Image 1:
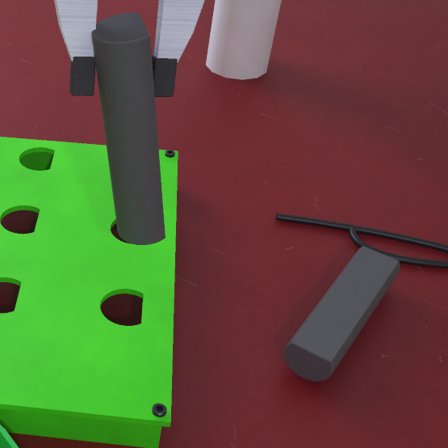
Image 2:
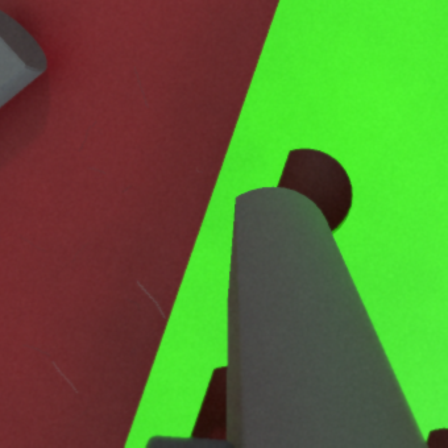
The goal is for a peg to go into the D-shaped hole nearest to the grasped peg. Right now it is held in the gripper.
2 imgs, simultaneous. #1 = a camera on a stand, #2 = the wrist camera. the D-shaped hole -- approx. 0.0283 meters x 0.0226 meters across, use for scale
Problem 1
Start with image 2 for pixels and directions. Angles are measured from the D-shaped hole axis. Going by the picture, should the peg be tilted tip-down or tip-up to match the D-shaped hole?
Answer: tip-down
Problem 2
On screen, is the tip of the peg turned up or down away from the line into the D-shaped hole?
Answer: up
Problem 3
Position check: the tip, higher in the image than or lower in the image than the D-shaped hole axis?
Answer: higher
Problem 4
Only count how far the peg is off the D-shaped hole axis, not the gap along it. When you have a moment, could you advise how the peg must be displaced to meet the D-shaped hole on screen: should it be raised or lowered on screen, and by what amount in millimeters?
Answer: Lowered, 3 mm
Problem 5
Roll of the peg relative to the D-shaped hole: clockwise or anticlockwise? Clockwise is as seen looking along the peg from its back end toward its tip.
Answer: anticlockwise
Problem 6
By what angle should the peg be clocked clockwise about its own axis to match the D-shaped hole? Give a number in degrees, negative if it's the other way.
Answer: 14.3
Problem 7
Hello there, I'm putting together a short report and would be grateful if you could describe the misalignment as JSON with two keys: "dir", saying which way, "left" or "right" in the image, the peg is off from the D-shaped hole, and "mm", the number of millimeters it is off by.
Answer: {"dir": "left", "mm": 4}
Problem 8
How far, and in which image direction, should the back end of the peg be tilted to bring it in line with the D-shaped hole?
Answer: 9.2° to the left
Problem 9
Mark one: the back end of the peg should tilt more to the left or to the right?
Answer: left
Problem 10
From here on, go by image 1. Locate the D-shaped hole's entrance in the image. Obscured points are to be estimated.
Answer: [126, 306]
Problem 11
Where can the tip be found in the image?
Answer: [145, 228]
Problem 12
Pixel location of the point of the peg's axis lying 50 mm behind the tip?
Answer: [136, 138]
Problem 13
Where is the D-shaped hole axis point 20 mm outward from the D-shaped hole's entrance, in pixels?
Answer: [129, 278]
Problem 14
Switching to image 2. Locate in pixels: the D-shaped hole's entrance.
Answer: [304, 196]
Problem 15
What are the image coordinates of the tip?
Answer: [268, 247]
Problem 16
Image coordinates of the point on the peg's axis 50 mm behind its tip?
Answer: [288, 371]
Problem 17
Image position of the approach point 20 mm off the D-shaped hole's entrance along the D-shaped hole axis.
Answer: [299, 215]
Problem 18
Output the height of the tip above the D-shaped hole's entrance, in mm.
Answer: 55 mm
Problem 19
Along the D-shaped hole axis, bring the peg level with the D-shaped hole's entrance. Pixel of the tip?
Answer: [288, 186]
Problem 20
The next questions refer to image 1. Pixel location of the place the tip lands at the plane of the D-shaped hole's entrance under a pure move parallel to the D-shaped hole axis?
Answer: [136, 309]
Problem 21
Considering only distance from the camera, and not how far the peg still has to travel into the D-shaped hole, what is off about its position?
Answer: It is too close to the camera
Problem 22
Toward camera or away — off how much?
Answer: 1 mm toward the camera.
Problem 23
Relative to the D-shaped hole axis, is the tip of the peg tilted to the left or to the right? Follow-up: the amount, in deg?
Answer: right, 9.3 degrees
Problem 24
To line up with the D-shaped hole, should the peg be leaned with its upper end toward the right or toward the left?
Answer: Its upper end should be leaned toward the right.
